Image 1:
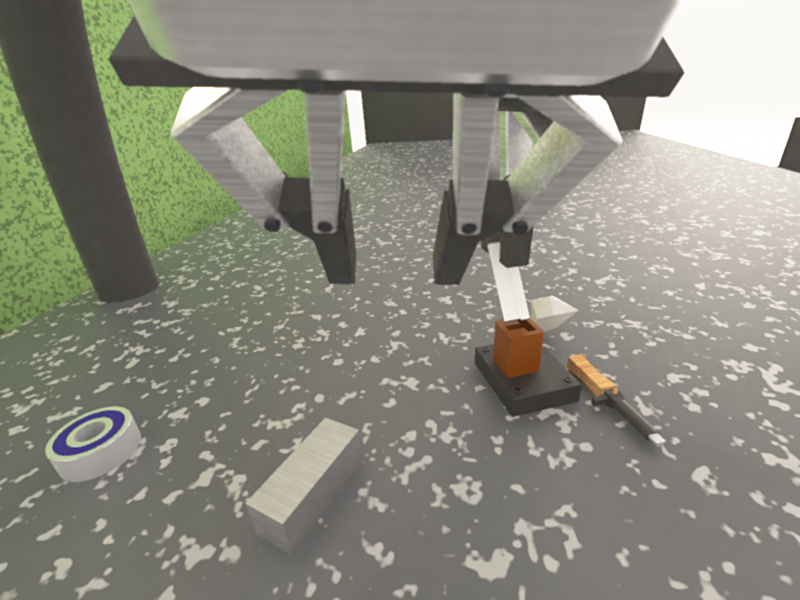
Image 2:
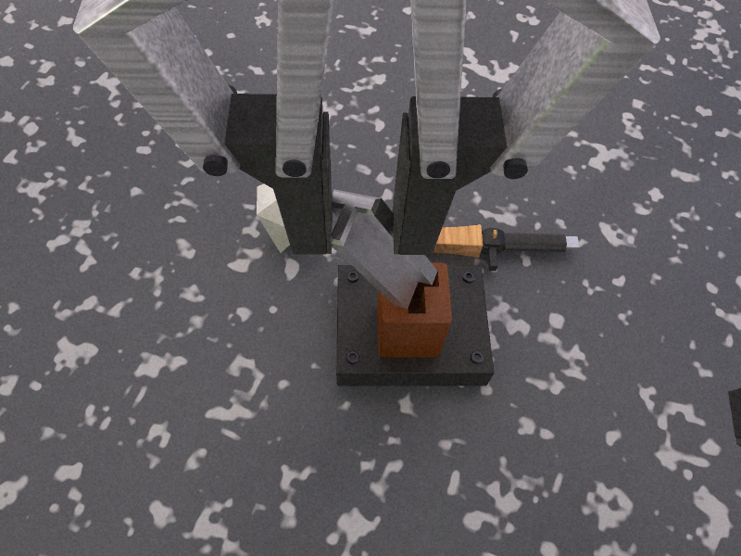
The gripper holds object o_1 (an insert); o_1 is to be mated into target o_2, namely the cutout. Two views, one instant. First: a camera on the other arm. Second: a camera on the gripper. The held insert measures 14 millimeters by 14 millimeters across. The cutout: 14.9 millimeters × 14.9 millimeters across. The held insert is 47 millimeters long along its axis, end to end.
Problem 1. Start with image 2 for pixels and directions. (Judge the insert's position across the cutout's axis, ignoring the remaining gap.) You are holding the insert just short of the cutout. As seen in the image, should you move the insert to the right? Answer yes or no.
Yes

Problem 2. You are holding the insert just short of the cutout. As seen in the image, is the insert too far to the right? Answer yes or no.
No

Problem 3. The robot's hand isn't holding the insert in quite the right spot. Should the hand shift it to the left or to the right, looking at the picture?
It should shift it to the right.

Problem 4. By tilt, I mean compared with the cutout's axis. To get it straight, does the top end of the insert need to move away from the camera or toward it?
Away

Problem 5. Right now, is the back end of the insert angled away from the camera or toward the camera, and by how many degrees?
Toward the camera, 11 degrees

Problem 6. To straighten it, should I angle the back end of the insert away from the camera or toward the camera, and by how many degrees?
Away from the camera, 11 degrees

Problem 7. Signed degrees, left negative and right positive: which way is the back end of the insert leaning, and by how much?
-23°

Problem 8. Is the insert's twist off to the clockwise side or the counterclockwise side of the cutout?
clockwise

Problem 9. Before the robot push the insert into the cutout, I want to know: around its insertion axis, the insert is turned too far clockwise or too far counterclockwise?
Too far clockwise

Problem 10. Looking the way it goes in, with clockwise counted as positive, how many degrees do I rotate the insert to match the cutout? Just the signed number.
-25

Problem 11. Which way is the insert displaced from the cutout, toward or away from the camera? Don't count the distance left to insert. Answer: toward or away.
toward

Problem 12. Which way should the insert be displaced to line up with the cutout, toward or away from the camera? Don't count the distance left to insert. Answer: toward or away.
away
